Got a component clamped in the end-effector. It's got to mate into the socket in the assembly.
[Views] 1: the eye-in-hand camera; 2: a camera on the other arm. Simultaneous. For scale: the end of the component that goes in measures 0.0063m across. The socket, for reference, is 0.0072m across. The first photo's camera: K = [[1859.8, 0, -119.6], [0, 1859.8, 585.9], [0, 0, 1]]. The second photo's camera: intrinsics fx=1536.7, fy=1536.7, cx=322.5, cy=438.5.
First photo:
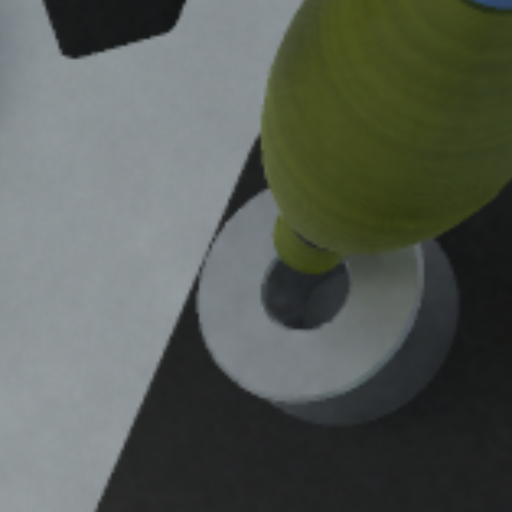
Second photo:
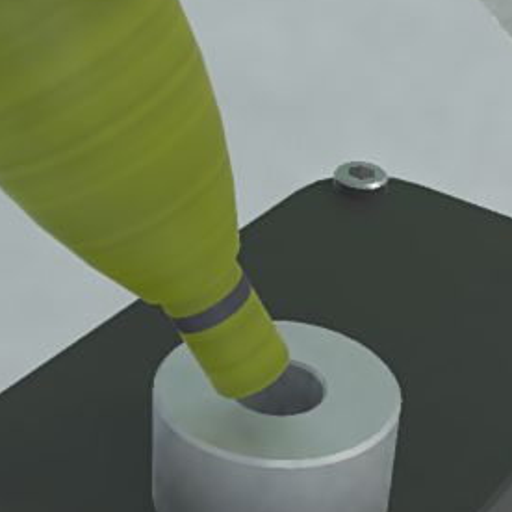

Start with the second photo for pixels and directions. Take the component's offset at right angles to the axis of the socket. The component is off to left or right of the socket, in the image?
Left

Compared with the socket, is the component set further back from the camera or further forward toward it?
Further forward

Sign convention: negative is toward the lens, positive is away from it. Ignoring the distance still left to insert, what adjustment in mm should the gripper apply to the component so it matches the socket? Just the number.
2.9

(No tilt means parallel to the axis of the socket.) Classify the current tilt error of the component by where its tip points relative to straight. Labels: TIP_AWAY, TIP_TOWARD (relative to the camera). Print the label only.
TIP_TOWARD

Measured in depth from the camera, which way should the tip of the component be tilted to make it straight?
Away from the camera

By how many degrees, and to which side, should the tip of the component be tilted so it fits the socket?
31° to the left
